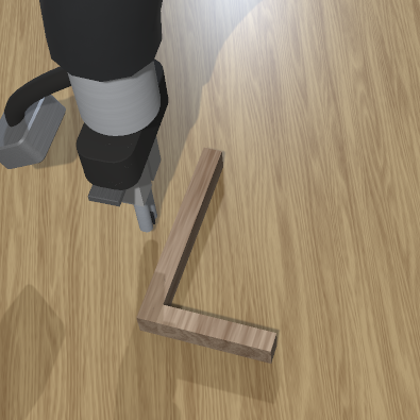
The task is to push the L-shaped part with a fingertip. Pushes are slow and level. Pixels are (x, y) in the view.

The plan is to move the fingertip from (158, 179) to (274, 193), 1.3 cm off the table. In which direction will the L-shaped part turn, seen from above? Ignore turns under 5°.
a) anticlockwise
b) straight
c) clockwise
c
